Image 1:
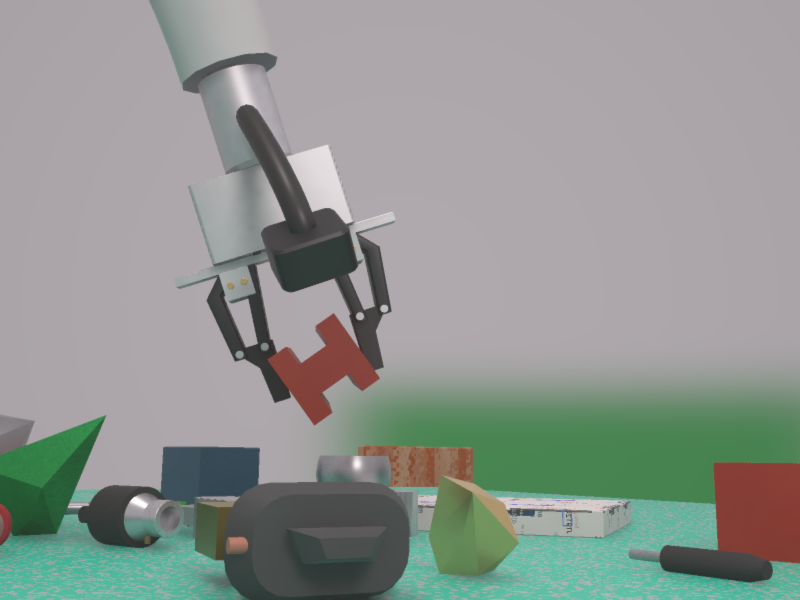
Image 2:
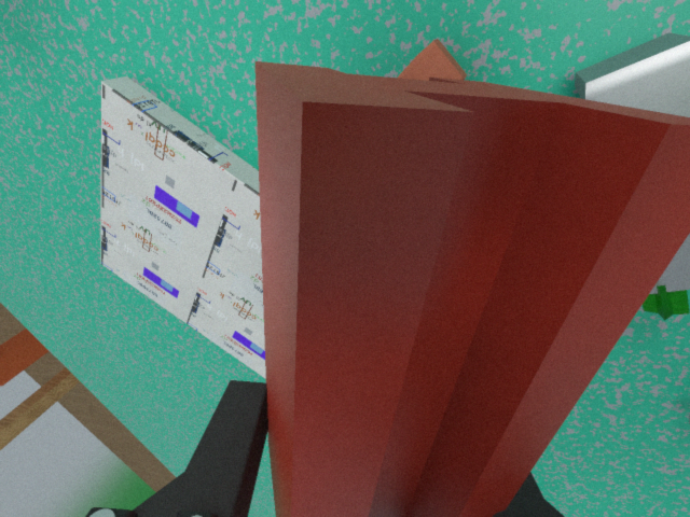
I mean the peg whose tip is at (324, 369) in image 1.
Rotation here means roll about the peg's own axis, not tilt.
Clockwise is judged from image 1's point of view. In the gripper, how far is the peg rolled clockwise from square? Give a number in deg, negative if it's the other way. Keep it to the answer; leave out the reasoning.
-18

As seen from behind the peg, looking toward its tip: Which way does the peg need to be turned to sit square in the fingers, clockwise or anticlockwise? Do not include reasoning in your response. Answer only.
anticlockwise

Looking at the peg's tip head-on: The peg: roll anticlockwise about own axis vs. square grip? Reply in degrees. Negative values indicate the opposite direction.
18
